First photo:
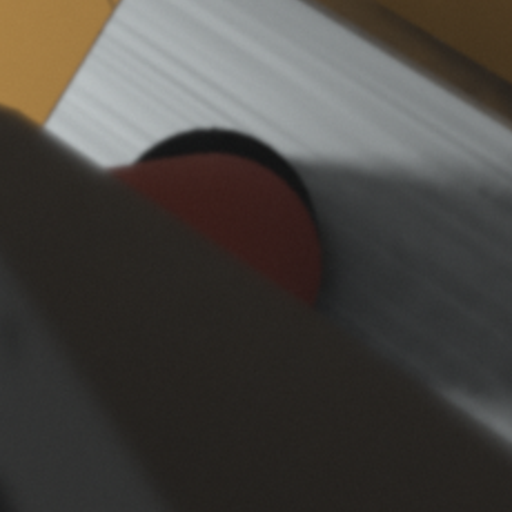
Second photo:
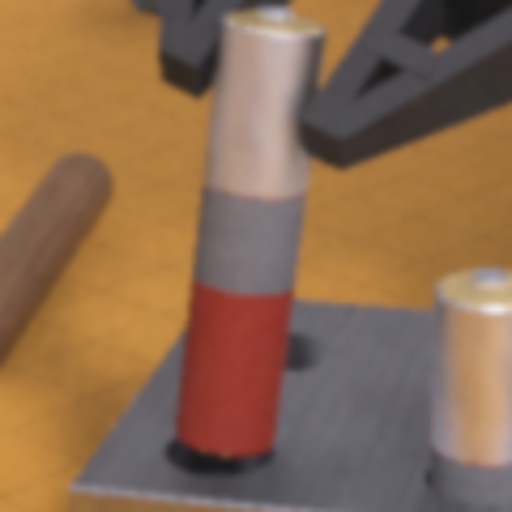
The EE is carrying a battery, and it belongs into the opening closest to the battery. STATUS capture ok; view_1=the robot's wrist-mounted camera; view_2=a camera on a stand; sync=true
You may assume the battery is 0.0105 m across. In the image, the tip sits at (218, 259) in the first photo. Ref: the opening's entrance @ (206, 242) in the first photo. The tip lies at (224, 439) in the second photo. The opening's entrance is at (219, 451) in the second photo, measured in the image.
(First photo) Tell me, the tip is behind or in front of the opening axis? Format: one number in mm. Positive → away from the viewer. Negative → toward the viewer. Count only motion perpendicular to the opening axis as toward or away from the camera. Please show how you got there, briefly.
The first photo: tip at (218, 259), opening at (206, 242)
The second photo: tip at (224, 439), opening at (219, 451)
Let g be the gap along the axis, d the offset away from the first photo's camera, and s the offset downward in the first photo
s ≈ 0.8 mm
In the first photo it looks -0.7 mm out along the axis: 0.41 g + 0.91 d - 0.01 s = -0.7
In the second photo it looks 1.3 mm out along the axis: 0.9 g - 0.42 d + 0.09 s = 1.3
Solving: g = 0.8 mm, d = -1.1 mm
So: -1.1
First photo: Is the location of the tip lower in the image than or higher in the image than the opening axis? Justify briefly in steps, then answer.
Tip at (218, 259), opening at (206, 242)
Gap along the axis ≈ 0.8 mm
Pushed straight in, it lands at (225, 260)
Its miss has a component of 15.4 px toward the bottom of the picture
Scale that way ≈ 20.13 px/mm
Offset = 15.4 / 20.13 = 0.8 mm
So: lower
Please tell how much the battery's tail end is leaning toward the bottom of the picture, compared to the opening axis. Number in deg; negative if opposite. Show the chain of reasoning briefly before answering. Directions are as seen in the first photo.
Tip at (218, 259)
10 mm back along its center line: (134, 280)
If it were straight, that would be at (127, 248)
The difference has a component of 30.3 px toward the bottom of the picture
At about 21.95 px/mm, that's 30.3 / 21.95 = 1.4 mm
Its tail end leans asin(1.4 / 10) = 8° that way, so its tip points toward the top of the picture
So: 8
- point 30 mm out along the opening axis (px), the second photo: (215, 176)
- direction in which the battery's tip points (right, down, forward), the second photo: [-0.09, 0.95, 0.30]
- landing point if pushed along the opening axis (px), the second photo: (224, 446)
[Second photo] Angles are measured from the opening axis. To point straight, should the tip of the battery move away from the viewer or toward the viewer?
away
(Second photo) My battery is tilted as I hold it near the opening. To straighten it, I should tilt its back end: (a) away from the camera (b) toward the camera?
b
